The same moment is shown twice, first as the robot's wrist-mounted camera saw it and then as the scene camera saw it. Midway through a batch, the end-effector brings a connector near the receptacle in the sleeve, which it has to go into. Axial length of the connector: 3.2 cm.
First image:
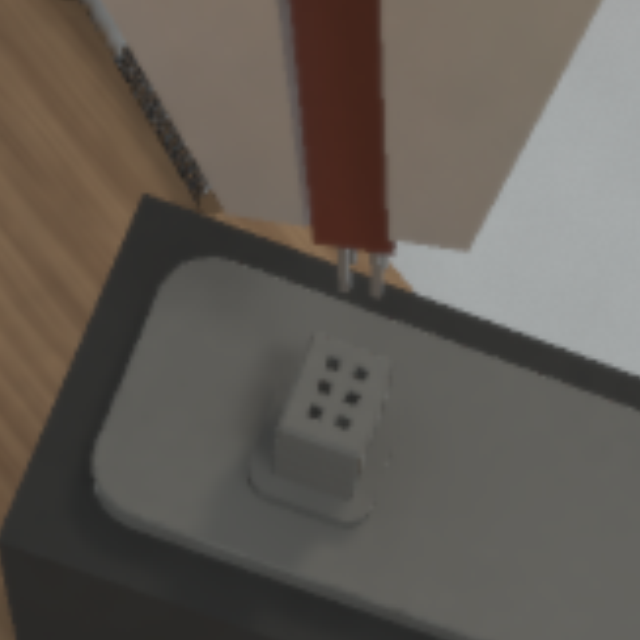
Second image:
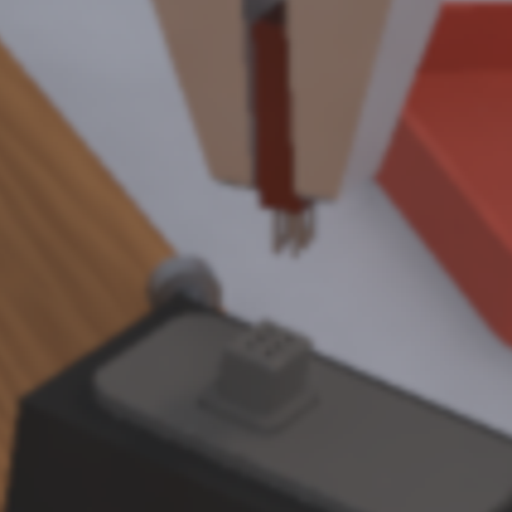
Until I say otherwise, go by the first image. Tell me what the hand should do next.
Swing the connector's upper end 10 degrees right and 2 degrees to the far side, pivoting on its leading end. Roll it 5 degrees clockwise, as seen from its upper end. Shift the connector 3.5 mm to the near side. Then slide it straight in.
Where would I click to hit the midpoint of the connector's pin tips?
(367, 262)
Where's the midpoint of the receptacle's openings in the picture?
(337, 392)
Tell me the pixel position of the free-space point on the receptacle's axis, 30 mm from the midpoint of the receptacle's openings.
(397, 129)
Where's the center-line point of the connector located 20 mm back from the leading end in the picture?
(359, 56)
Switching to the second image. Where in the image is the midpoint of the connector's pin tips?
(295, 246)
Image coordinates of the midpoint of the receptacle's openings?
(269, 341)
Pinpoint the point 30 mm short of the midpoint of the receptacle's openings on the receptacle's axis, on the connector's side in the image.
(305, 132)
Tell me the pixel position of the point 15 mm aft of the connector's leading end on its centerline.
(292, 138)
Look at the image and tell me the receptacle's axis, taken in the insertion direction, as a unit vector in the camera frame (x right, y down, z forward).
[-0.09, 0.88, 0.48]
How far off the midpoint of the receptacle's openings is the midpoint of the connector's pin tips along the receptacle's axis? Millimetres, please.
12.4 mm
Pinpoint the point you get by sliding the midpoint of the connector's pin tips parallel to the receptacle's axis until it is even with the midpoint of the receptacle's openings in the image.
(280, 331)
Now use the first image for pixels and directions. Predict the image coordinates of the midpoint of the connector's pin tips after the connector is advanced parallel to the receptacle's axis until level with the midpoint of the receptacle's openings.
(346, 357)
